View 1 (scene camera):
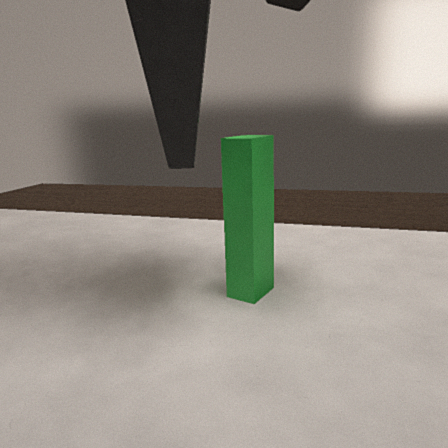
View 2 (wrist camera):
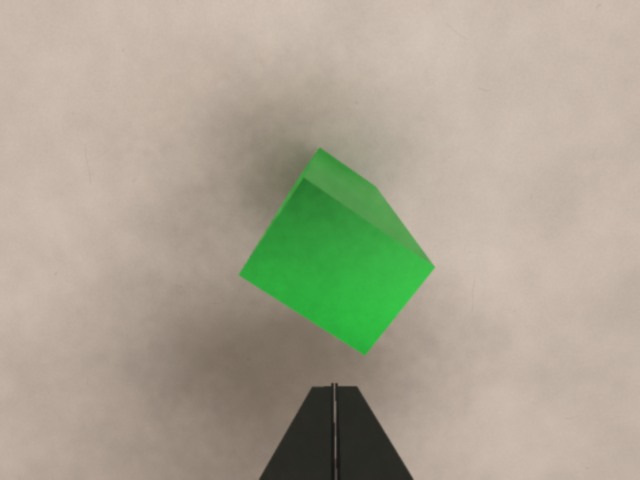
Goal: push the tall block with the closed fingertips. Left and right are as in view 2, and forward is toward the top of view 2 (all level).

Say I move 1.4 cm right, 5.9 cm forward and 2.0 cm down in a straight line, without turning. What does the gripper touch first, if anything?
The tall block
